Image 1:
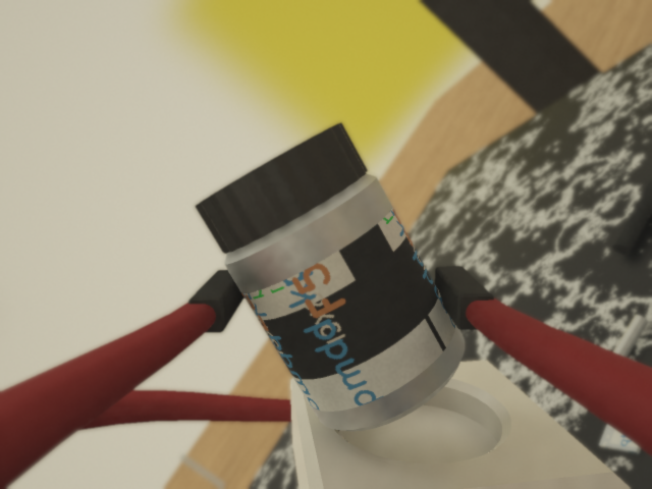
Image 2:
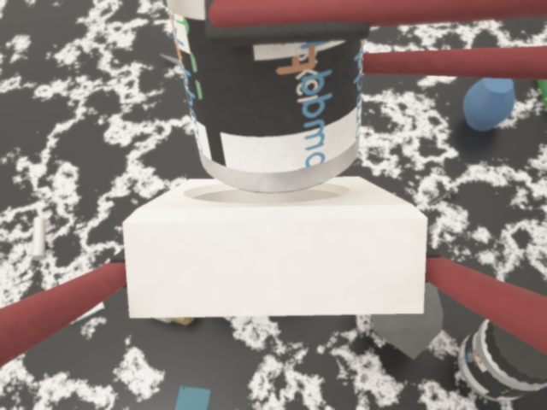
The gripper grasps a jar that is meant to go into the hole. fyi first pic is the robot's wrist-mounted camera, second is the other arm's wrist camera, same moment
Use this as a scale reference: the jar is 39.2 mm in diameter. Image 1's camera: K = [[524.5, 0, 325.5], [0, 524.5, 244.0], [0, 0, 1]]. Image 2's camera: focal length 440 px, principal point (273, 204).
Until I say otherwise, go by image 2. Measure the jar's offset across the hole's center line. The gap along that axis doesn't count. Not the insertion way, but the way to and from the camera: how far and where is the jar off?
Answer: 7 mm too close to the camera
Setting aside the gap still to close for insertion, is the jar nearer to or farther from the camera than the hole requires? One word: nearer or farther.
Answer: nearer
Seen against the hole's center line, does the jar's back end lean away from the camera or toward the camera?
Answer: toward
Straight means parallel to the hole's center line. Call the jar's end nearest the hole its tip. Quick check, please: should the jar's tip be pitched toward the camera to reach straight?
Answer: Yes
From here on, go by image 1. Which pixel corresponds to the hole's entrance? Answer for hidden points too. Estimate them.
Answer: (416, 410)
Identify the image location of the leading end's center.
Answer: (392, 380)
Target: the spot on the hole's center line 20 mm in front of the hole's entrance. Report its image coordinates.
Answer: (417, 334)
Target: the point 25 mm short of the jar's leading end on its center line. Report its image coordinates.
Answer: (341, 291)
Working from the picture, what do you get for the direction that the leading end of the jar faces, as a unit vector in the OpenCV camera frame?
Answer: [0.49, 0.86, 0.15]
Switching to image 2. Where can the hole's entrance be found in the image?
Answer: (266, 190)
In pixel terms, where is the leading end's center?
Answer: (279, 152)
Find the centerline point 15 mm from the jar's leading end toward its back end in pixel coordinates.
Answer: (274, 96)
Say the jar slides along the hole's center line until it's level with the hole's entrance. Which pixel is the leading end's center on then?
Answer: (280, 193)
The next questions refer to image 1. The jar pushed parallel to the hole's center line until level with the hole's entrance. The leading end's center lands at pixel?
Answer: (392, 420)
